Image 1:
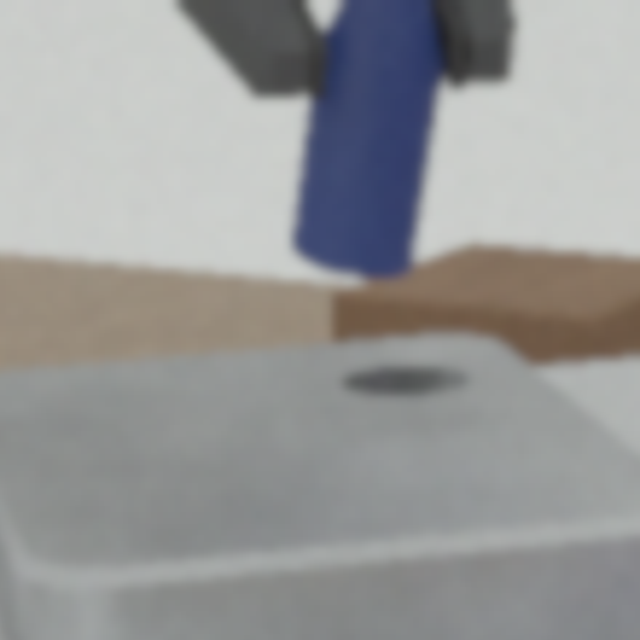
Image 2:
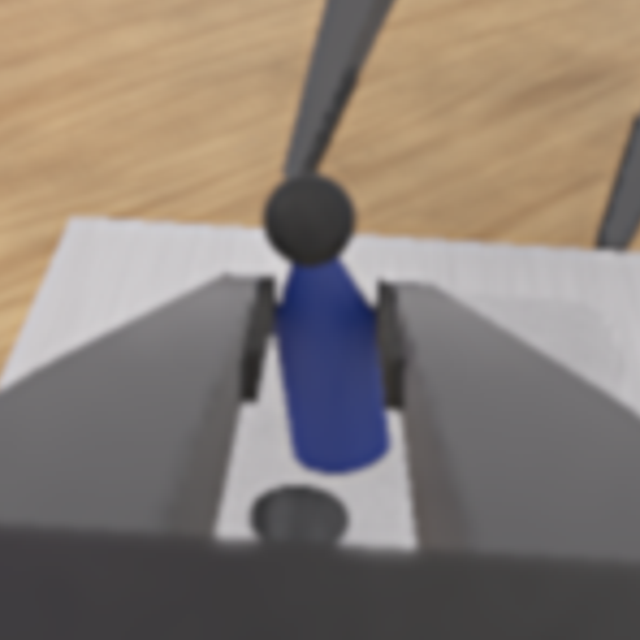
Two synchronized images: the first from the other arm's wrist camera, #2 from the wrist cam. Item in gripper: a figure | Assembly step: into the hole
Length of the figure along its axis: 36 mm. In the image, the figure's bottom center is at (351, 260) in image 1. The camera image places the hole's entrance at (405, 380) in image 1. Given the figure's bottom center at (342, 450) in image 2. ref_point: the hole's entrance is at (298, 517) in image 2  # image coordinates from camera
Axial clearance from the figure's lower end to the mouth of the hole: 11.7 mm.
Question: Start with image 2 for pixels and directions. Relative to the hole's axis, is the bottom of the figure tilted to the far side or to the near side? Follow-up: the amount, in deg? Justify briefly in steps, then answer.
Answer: If it were straight, the figure would be seen about 51° from end-on
It's seen about 59° from end-on
Its top leans 59 - 51 = 8° to the far side, so its bottom points to the near side
Answer: 8° to the near side

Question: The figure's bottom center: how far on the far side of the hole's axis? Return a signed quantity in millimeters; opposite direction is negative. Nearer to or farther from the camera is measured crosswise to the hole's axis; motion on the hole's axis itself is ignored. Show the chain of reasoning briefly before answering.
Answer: Image 2: bottom at (342, 450), hole at (298, 517)
Image 1: bottom at (351, 260), hole at (405, 380)
Let g be the gap along the axis, d the offset away from image 2's camera, and s the offset to the right in image 2
s ≈ 5.0 mm
In image 2 it looks 8.3 mm out along the axis: 0.75 g + 0.67 d - 0.01 s = 8.3
In image 1 it looks 11.2 mm out along the axis: 0.98 g - 0.21 d - 0.06 s = 11.2
Solving: g = 11.6 mm, d = -0.5 mm
Answer: -0.5

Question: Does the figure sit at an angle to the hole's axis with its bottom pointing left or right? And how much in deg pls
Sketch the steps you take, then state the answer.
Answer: Bottom at (342, 450)
30 mm back along its center line: (310, 226)
If it were straight, that would be at (353, 240)
The difference has a component of 43.4 px left
At about 8.79 px/mm, that's 43.4 / 8.79 = 4.9 mm
Its top leans asin(4.9 / 30) = 9° that way, so its bottom points right
Answer: 9° right
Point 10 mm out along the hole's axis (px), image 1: (402, 274)
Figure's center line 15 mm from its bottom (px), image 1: (374, 96)
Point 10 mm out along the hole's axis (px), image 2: (301, 456)
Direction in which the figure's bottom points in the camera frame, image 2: [0.15, 0.92, 0.35]
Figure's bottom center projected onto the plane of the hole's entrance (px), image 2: (338, 522)
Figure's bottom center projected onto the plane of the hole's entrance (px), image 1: (356, 384)
